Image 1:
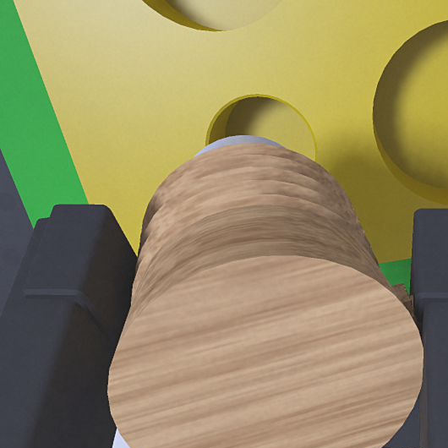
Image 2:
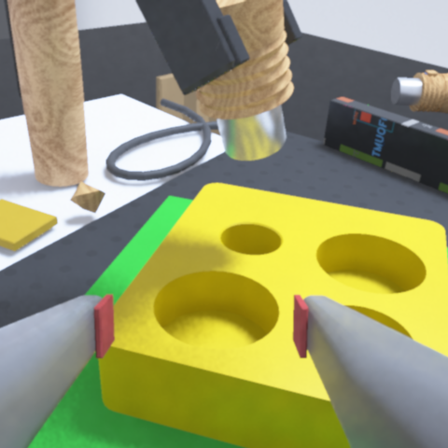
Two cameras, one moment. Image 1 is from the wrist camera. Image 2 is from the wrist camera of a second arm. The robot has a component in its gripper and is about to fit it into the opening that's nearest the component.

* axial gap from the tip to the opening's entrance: 46 mm
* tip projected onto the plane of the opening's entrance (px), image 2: (246, 242)
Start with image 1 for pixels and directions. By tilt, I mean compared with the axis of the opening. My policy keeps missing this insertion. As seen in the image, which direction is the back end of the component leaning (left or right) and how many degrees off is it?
Right, 13 degrees
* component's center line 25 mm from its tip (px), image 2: (243, 84)
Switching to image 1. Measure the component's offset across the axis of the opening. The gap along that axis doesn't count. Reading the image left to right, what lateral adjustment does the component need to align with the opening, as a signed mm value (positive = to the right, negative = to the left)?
-5 mm
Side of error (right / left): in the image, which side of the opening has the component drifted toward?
Right
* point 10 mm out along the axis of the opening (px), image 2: (252, 218)
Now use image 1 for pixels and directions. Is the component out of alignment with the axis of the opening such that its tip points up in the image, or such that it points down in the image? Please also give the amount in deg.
11° up
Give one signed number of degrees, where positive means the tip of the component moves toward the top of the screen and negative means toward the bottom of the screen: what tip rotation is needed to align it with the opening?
-11
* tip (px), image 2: (255, 144)
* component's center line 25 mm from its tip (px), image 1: (256, 258)
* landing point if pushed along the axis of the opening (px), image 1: (279, 153)
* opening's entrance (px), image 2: (251, 237)
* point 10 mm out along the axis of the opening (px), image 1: (255, 159)
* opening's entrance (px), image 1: (261, 152)
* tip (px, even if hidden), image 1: (247, 195)
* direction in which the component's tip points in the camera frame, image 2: [0.21, 0.74, 0.64]
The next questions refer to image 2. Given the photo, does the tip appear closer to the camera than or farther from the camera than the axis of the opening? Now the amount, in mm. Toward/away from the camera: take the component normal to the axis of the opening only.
4 mm closer
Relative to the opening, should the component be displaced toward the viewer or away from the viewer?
Away from the viewer
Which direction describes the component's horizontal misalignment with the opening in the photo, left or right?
Left
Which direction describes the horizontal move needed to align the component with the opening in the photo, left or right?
Right
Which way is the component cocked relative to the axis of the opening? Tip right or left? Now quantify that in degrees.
15° right
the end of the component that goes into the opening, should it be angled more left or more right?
left
